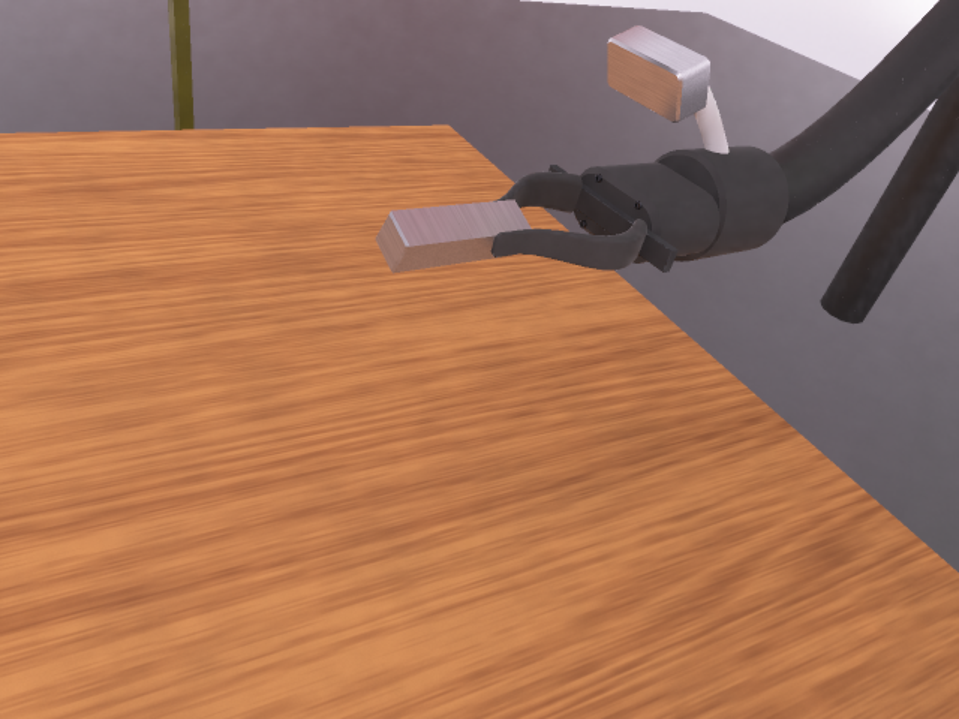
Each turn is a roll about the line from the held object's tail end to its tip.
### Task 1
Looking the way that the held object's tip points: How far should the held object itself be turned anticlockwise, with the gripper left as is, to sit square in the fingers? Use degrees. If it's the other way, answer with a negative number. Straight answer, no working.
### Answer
-23
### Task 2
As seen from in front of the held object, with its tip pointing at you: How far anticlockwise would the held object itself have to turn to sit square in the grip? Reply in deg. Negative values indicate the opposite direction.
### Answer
+23
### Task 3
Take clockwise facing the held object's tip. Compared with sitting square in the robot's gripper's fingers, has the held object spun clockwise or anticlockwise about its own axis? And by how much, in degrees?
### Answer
23° clockwise
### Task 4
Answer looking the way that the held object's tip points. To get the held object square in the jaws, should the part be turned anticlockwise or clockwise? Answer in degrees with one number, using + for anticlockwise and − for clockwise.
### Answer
-23
